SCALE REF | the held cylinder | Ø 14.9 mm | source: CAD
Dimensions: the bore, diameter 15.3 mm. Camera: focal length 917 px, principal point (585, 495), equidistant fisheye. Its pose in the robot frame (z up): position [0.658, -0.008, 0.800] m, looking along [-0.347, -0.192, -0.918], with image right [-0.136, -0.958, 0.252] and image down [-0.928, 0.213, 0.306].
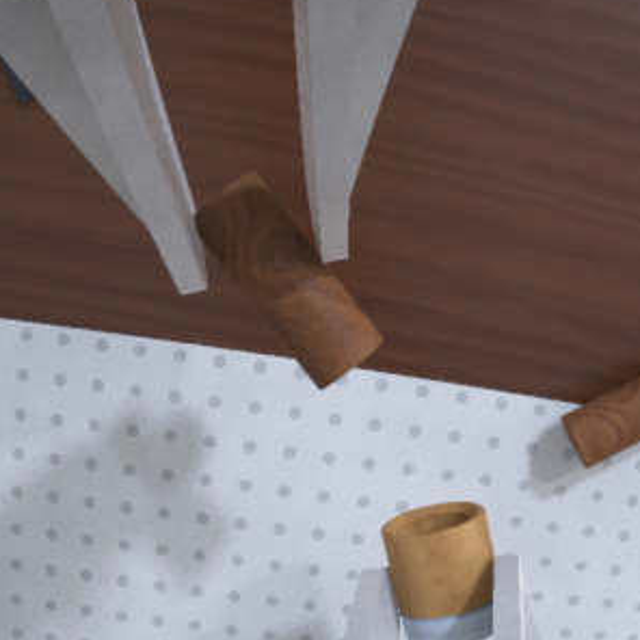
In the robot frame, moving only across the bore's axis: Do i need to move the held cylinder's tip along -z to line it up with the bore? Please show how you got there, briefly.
Move right ≈ 9.1 mm, along [0.00, -1.00, 0.00]
Move to the far side ≈ 5.1 mm, along [-0.07, 0.00, -1.00]
z: 9.1 × 0.0 + 5.1 × -1.0 = -5.1 mm
Final answer: yes
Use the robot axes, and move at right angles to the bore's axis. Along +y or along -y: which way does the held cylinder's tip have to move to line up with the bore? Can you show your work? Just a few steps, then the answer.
Move right ≈ 9.1 mm, along [0.00, -1.00, 0.00]
Move to the far side ≈ 5.1 mm, along [-0.07, 0.00, -1.00]
y: 9.1 × -1.0 + 5.1 × 0.0 = -9.1 mm
Final answer: -y
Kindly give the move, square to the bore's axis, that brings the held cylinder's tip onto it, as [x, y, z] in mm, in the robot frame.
[-0.4, -9.1, -5.1]
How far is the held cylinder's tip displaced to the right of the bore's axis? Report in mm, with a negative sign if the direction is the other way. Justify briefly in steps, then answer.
Tip at (351, 364), bore at (432, 518)
Gap along the axis ≈ 33.0 mm
Pushed straight in, it lands at (388, 535)
Its miss has a component of 47.1 px left
Scale that way ≈ 5.19 px/mm
Offset = 47.1 / 5.19 = 9.1 mm
Final answer: -9.1
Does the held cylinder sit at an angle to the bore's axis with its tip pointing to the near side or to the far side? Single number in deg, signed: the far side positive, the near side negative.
1
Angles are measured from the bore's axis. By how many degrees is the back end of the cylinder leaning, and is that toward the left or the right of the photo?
27°, toward the left.
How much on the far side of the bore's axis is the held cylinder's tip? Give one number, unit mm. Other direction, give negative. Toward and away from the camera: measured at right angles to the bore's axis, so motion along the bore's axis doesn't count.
-5.1
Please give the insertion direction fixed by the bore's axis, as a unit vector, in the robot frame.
[-1.00, 0.00, 0.07]
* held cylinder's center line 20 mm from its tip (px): (283, 278)
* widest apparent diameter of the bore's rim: 78 px
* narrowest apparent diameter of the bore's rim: 22 px
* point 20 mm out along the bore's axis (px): (412, 419)
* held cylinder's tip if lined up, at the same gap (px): (398, 351)
